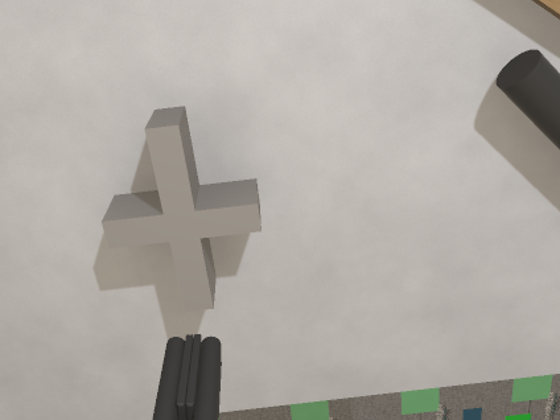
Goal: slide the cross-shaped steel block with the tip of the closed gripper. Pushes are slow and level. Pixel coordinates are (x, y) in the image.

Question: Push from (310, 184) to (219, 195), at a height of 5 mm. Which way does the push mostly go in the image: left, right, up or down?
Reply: left

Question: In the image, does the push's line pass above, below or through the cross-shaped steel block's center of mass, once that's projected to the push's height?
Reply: Through it

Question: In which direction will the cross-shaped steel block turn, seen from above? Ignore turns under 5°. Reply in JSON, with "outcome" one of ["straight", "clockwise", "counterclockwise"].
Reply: {"outcome": "straight"}
